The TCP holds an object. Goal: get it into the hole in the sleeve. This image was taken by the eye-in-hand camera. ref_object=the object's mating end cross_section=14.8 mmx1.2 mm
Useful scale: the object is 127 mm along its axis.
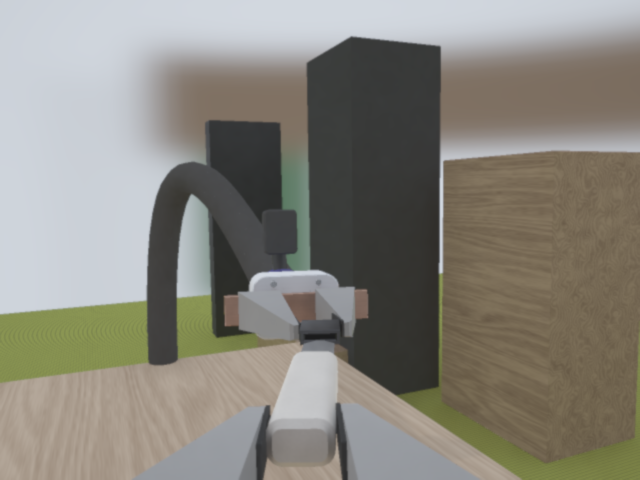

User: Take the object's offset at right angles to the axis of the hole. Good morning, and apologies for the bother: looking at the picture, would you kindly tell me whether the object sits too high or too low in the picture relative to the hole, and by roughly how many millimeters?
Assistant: Too high, by 1.9 mm
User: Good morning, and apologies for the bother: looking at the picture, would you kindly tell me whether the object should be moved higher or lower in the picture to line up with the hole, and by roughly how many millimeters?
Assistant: Lower, by 1.9 mm
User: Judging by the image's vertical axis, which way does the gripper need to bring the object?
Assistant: Down
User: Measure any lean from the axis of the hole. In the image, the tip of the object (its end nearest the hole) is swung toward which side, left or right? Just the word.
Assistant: right
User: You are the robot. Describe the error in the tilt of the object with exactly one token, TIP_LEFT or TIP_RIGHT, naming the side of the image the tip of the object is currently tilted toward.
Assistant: TIP_RIGHT
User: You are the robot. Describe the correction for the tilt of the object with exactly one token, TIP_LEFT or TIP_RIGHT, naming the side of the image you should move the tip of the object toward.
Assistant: TIP_LEFT
